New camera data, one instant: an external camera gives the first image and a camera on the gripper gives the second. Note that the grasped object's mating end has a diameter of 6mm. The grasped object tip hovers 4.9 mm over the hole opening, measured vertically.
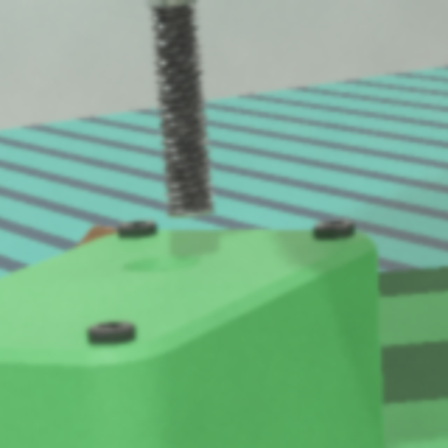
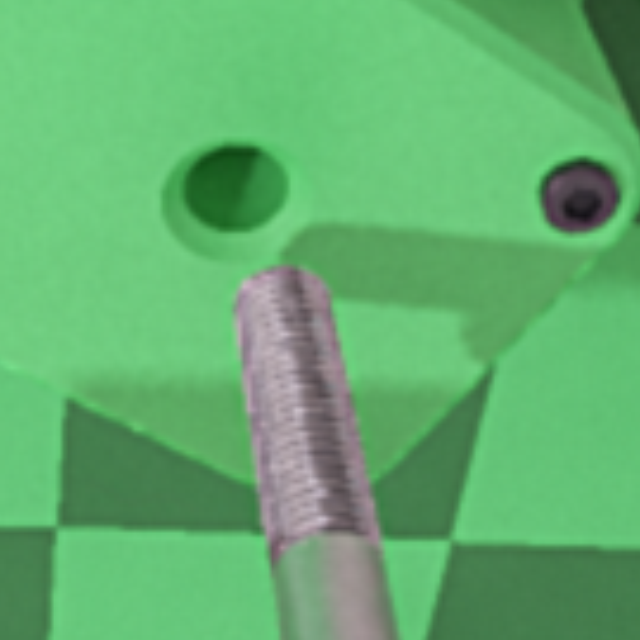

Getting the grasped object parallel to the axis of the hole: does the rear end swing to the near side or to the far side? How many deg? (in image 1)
1° to the near side
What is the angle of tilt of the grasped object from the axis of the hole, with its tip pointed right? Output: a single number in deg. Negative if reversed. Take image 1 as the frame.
+1
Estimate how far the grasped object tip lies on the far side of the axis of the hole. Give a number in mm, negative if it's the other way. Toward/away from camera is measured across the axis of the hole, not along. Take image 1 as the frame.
+2.8
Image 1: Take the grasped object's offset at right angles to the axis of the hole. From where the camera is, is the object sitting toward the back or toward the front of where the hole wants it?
back
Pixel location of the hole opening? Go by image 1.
[162, 264]
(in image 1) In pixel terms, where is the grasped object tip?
[190, 214]
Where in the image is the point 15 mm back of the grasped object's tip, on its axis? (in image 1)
[179, 78]
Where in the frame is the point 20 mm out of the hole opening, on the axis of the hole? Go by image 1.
[148, 83]
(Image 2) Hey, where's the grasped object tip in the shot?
[281, 302]
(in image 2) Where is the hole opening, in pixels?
[237, 201]
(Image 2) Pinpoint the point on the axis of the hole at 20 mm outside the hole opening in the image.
[261, 417]
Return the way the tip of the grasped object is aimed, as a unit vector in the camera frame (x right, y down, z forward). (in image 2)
[-0.03, -0.67, 0.74]
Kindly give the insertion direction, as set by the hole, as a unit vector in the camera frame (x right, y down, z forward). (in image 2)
[0.00, -0.68, 0.73]
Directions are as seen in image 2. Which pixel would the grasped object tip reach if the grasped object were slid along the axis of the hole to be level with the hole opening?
[274, 254]
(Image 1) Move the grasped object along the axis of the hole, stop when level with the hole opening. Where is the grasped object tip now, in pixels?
[193, 256]
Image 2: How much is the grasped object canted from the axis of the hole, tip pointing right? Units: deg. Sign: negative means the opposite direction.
-2
